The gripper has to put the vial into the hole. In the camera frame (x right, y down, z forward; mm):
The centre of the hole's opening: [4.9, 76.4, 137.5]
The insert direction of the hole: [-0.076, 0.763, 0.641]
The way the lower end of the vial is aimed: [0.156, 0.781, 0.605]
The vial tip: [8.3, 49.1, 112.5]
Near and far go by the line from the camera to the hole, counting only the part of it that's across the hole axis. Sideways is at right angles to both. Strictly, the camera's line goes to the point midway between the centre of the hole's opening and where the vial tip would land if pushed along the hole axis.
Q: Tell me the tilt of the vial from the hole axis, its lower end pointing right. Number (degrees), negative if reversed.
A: 13
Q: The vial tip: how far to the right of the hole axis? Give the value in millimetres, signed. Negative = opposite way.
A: 1.0
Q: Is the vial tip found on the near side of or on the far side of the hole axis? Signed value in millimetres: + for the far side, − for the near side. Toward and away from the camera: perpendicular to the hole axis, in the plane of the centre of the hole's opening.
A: -1.4
